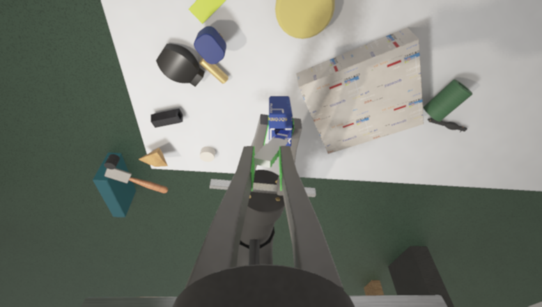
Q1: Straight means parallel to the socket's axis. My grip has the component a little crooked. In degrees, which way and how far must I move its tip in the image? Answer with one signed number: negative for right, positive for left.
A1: 21°
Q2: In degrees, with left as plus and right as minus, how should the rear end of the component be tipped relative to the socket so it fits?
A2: -21°
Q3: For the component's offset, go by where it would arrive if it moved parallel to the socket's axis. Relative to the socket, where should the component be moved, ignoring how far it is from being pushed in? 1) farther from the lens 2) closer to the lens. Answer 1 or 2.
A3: 1
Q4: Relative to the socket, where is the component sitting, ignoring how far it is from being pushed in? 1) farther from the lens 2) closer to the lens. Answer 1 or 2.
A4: 2
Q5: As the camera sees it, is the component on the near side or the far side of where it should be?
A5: the near side
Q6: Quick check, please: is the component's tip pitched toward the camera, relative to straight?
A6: No
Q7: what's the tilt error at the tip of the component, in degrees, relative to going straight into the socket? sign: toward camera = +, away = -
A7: -5°
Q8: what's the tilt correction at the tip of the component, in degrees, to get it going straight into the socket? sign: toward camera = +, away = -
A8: +5°
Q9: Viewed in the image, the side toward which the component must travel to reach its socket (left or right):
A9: Left
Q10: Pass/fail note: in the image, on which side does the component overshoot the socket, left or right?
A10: Right
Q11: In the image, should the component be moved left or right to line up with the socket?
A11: Left
